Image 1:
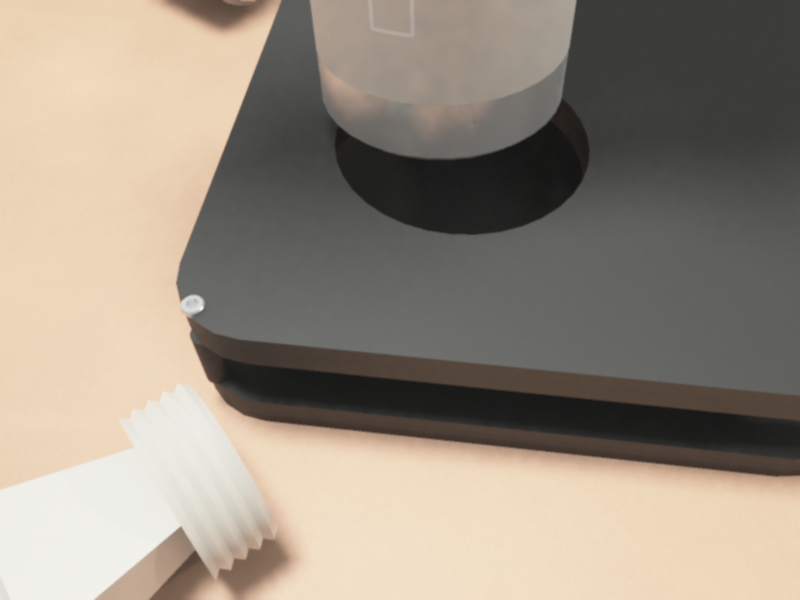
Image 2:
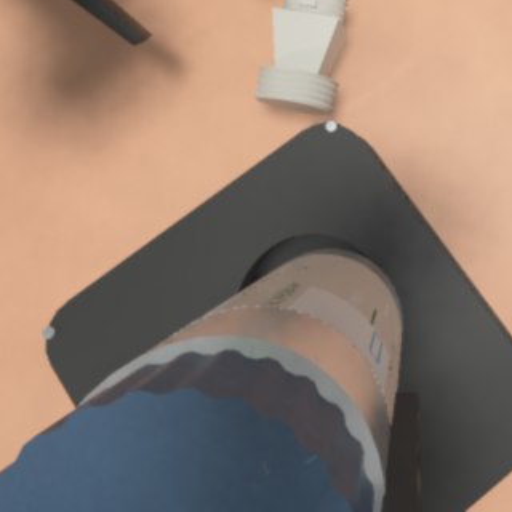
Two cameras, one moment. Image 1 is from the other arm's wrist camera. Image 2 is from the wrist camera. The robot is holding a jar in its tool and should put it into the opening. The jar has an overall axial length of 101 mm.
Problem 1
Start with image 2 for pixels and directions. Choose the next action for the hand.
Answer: Tilt the jar's tail end 4° to the left and 2° toward the top of the picture, pivoting on its leading end. Shift the jar 8.1 mm to the left and 2.2 mm toward the top of the picture. Then guide it straight in.
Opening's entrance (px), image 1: (461, 140)
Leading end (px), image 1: (441, 91)
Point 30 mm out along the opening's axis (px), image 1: (471, 9)
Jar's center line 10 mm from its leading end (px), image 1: (441, 47)
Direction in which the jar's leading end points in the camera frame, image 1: [0.03, 0.66, 0.75]
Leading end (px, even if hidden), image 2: (328, 323)
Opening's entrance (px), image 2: (310, 311)
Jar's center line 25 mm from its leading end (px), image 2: (311, 351)
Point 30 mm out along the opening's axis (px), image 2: (278, 337)
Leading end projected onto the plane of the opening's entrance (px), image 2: (333, 317)
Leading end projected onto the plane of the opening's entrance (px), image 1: (439, 117)
